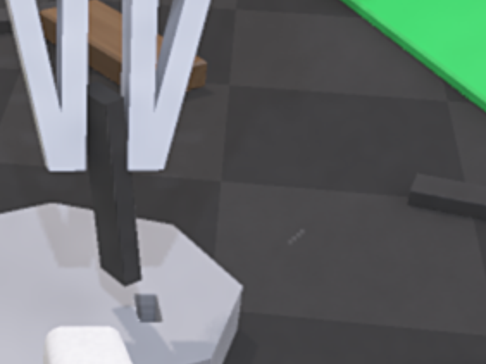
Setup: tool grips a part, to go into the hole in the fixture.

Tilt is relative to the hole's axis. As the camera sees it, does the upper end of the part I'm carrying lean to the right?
No
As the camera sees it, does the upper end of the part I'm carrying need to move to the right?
Yes
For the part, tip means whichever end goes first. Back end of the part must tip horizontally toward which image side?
Right
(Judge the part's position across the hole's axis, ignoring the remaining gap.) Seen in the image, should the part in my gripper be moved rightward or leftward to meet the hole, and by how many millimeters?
Rightward, 4.3 mm
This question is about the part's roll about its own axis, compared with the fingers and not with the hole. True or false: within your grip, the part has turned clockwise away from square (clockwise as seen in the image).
False
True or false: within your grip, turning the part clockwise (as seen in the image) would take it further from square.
False
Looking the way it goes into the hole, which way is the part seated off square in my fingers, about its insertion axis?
Counterclockwise
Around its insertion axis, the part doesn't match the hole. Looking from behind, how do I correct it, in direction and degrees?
Clockwise by 25°
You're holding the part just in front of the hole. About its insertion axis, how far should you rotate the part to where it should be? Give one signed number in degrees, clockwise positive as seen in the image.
+25°
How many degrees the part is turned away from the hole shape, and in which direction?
25° counterclockwise
